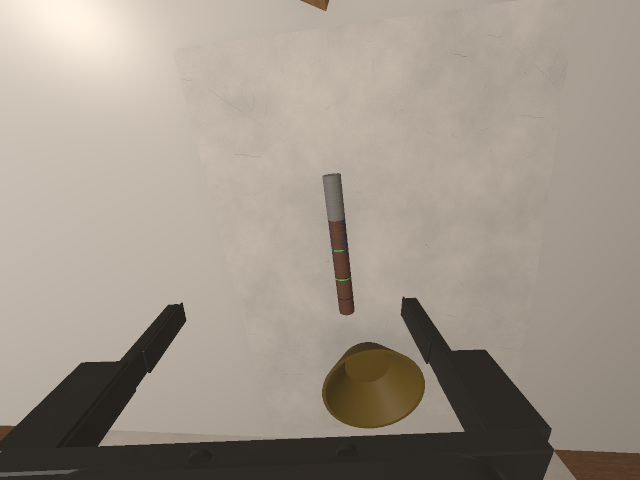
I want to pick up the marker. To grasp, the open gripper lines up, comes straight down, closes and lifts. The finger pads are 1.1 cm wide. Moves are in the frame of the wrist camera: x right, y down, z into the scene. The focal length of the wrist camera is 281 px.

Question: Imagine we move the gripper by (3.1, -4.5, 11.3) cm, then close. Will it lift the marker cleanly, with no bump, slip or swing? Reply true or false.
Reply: false

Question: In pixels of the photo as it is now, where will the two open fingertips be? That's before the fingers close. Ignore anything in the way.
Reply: (279, 230) and (399, 227)

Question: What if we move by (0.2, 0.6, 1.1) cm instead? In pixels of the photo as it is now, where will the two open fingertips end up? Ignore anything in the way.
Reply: (199, 317) and (399, 312)

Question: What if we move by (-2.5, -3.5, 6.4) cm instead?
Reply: (192, 240) and (341, 237)

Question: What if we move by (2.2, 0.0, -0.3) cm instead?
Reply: (227, 313) and (446, 306)

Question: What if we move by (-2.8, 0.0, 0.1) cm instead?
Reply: (129, 311) and (345, 305)

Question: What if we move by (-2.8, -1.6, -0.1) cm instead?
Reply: (127, 280) and (347, 274)

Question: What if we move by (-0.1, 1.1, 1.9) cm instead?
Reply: (199, 322) and (390, 316)

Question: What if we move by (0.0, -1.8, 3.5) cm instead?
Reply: (212, 267) and (385, 263)

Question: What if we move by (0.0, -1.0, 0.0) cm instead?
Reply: (184, 292) and (400, 286)
